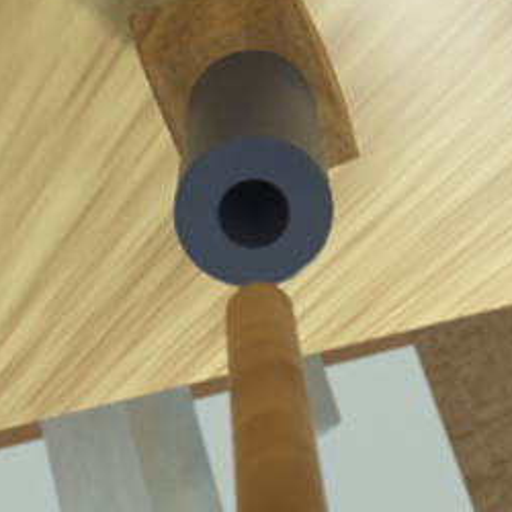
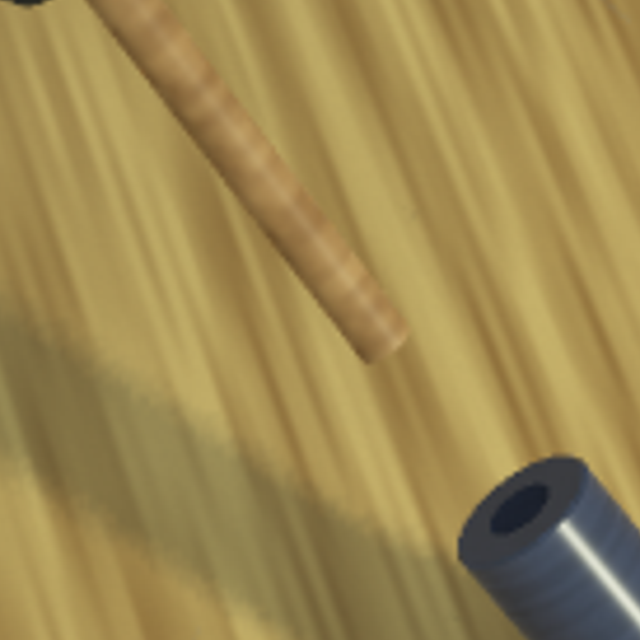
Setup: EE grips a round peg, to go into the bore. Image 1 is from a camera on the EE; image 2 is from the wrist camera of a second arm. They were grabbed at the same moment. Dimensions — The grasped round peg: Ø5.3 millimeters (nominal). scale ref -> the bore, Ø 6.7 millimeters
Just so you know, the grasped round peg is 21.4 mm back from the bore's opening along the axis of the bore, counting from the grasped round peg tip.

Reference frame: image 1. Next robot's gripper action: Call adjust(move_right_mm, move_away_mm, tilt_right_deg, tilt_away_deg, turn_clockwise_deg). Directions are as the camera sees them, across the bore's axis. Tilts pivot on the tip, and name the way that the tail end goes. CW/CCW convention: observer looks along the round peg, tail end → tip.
adjust(-0.3, 0.0, -2, -1, 0)
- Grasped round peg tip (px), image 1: [259, 315]
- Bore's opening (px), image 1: [253, 213]
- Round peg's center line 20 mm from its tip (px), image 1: [276, 459]
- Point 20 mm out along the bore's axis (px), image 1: [255, 307]
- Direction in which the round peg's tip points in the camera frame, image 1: [-0.08, -0.15, 0.99]
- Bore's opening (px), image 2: [519, 509]
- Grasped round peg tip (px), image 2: [385, 343]
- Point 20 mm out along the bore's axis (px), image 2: [391, 356]
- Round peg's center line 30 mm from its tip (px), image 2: [194, 92]
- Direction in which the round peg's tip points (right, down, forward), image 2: [0.60, 0.72, 0.34]
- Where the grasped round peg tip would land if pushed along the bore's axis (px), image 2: [521, 507]
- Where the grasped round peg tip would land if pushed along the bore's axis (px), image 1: [257, 213]
